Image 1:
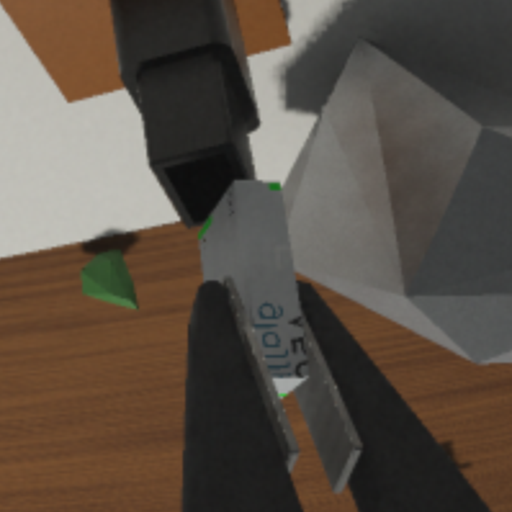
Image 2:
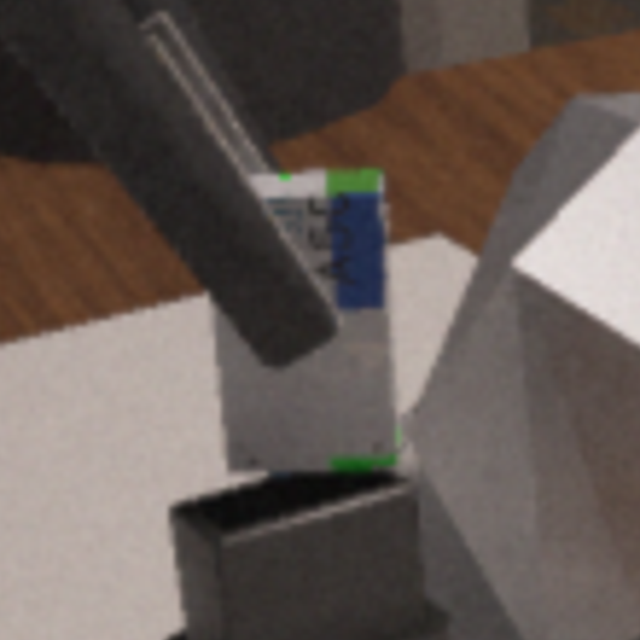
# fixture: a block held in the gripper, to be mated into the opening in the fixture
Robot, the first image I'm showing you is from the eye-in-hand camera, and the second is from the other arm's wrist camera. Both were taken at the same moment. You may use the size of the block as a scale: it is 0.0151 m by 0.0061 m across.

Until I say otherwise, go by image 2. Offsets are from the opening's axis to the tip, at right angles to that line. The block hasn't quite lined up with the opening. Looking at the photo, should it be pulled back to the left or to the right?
It should be pulled back to the left.
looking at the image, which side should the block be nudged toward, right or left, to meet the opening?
left
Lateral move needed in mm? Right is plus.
-2.4 mm
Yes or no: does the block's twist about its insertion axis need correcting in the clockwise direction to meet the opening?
No
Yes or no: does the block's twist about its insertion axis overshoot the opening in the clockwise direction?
Yes
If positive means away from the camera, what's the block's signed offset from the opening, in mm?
+4.1 mm
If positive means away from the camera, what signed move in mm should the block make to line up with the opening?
-4.1 mm
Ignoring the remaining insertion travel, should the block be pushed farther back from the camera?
No.
